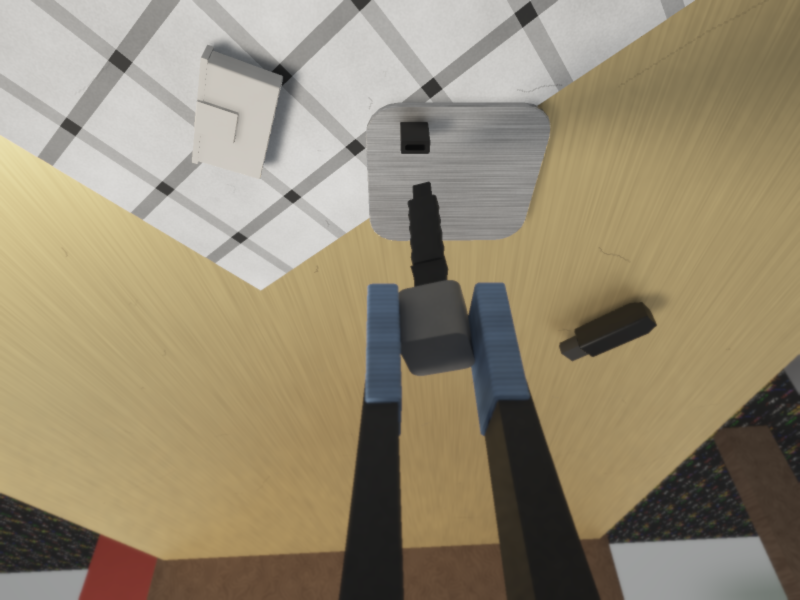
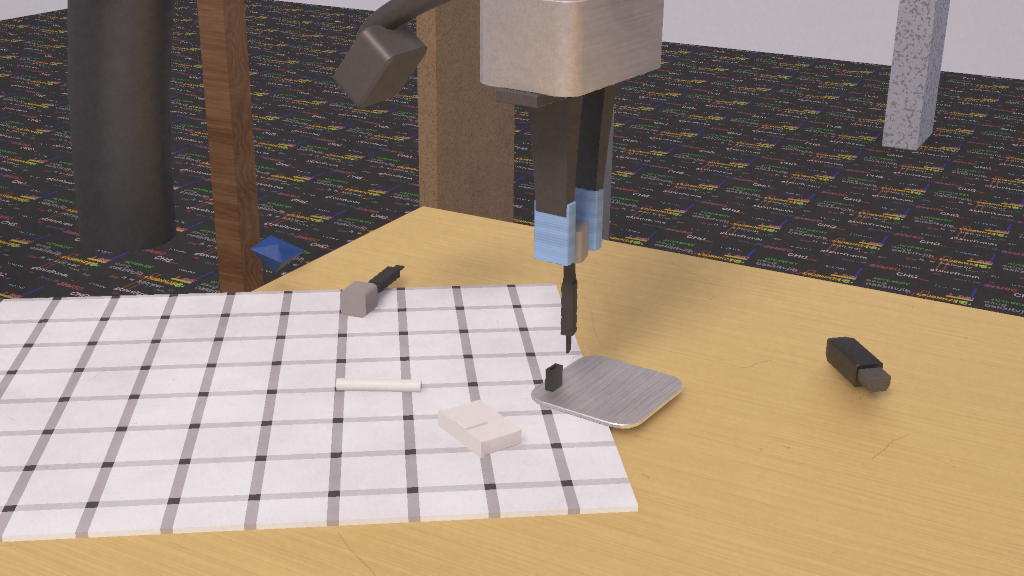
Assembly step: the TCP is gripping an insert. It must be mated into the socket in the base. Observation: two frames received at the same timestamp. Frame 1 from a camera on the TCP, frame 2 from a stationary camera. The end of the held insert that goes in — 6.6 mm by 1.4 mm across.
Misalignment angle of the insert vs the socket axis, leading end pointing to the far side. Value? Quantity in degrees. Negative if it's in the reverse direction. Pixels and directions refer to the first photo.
1

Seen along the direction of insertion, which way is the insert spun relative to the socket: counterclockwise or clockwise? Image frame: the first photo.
It's spun counterclockwise.

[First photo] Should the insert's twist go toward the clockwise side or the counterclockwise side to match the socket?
clockwise

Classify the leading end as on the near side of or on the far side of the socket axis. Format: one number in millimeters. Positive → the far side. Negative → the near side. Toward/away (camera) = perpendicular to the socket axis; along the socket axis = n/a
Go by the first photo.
7.8

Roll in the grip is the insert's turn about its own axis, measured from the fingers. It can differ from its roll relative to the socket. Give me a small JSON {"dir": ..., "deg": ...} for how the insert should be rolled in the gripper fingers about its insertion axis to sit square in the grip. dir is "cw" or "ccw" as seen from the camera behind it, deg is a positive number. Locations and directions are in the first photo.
{"dir": "cw", "deg": 17}

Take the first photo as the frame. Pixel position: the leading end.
(421, 184)

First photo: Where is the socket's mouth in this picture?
(415, 147)

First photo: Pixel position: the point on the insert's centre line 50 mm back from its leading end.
(431, 294)

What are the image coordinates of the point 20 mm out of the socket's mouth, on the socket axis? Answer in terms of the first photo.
(418, 183)

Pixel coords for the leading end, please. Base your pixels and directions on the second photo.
(568, 351)

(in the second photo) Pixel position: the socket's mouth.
(554, 367)

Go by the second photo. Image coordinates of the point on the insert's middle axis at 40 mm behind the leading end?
(569, 281)

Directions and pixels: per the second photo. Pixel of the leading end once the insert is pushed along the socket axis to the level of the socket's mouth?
(568, 369)

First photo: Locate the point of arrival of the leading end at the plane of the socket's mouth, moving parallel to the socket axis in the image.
(419, 166)

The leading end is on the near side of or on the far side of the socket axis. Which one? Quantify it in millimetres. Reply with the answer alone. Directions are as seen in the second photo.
near side, 2.4 mm
